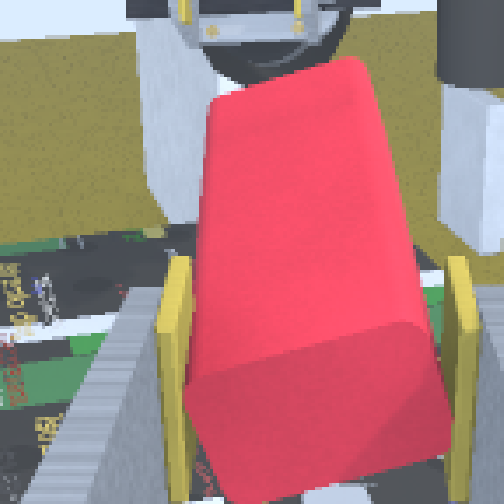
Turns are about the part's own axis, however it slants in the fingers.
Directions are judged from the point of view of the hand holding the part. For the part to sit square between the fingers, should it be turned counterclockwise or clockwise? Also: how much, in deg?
17° clockwise
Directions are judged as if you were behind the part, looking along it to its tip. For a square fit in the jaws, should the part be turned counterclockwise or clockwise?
clockwise
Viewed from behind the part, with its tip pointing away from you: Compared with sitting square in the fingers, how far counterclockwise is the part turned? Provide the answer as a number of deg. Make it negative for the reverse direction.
+17
